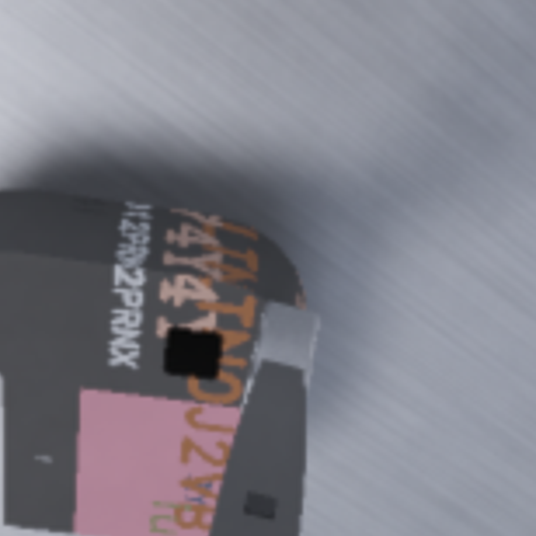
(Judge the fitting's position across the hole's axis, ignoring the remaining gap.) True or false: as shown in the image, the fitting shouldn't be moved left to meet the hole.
False

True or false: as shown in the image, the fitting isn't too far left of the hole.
True

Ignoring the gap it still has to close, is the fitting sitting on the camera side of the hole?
Yes

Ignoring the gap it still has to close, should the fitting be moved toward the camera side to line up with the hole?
No

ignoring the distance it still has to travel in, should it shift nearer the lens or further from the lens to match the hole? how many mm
further from the lens, 4 mm

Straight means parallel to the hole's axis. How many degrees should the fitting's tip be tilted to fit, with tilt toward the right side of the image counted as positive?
-6°
